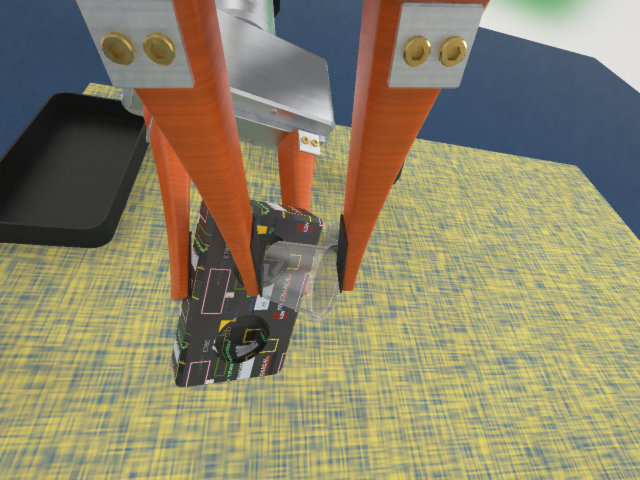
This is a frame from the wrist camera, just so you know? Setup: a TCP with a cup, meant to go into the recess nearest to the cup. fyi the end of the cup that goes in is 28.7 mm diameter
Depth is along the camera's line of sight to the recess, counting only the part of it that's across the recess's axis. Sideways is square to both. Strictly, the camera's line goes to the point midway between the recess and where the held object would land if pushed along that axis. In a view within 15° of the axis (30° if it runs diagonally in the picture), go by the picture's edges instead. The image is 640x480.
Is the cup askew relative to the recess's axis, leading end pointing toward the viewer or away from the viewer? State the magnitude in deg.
toward, 20 deg
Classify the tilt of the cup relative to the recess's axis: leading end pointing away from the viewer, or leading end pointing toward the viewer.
toward
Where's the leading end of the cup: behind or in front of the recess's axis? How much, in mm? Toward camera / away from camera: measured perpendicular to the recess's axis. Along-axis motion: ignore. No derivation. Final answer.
in front, 3.7 mm
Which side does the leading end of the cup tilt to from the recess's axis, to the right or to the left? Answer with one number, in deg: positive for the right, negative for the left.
-29
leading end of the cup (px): (275, 270)
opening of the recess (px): (262, 261)
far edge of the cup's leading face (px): (284, 286)
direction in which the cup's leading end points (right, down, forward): [-0.91, -0.17, 0.39]
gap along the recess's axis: 19.7 mm
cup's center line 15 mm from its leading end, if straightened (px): (288, 284)
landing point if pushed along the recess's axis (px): (261, 254)
